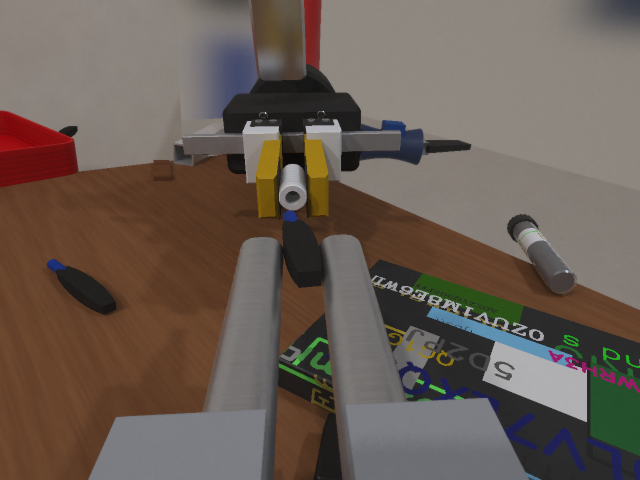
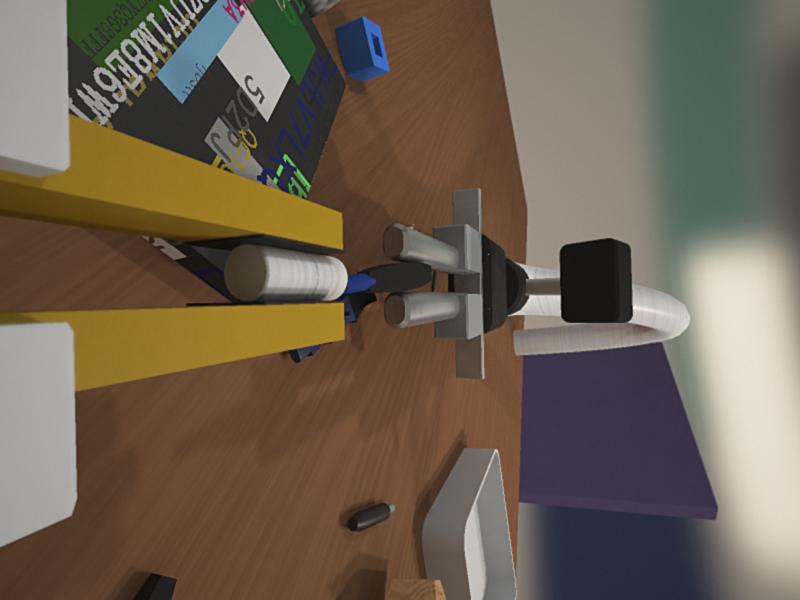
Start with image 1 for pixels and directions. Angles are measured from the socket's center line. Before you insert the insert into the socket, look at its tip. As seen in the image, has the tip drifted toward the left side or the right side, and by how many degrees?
The left side, 6 degrees

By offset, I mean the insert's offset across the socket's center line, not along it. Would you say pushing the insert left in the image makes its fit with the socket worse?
Yes

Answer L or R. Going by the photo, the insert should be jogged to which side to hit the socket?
R

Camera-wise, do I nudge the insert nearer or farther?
nearer

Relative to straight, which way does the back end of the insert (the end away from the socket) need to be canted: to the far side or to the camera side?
Far side

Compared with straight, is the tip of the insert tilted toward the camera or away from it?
The tip is tilted 7° away from the camera.

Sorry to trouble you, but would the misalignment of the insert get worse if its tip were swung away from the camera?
Yes
